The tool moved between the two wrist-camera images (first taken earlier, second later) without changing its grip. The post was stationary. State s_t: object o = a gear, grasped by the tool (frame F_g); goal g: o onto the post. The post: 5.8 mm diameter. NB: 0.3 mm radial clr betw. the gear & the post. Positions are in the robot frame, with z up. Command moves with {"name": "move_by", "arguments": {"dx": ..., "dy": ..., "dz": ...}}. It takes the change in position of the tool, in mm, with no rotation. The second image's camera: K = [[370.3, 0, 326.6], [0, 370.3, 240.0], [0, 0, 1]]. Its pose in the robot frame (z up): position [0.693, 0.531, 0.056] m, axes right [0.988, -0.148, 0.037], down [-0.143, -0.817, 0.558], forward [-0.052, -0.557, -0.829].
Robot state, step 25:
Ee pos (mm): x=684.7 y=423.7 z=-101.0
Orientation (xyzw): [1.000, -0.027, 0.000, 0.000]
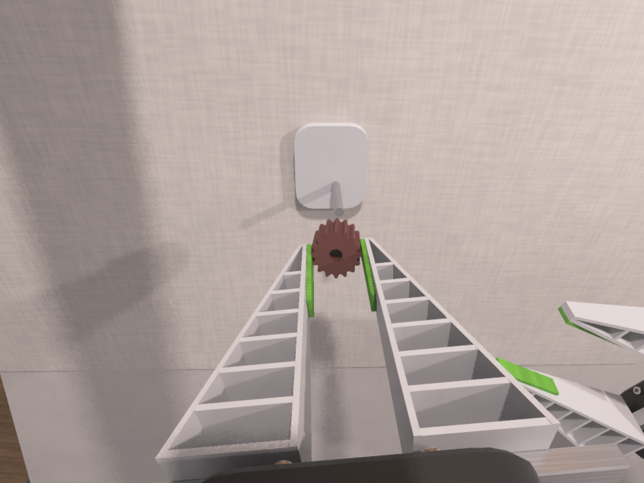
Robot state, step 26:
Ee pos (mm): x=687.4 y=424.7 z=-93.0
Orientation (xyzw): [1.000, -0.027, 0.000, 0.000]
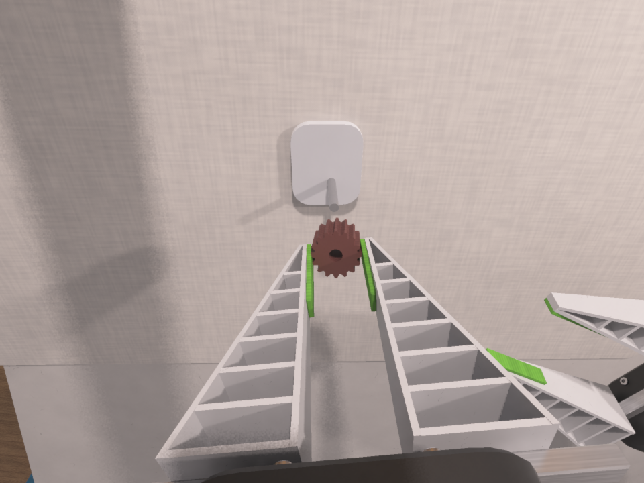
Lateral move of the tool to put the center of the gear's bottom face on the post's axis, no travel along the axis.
{"name": "move_by", "arguments": {"dx": 0.2, "dy": -0.9, "dz": 0.0}}
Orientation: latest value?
[1.000, -0.027, 0.000, 0.000]
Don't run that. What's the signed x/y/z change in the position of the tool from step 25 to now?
x=2.7 y=1.0 z=8.0
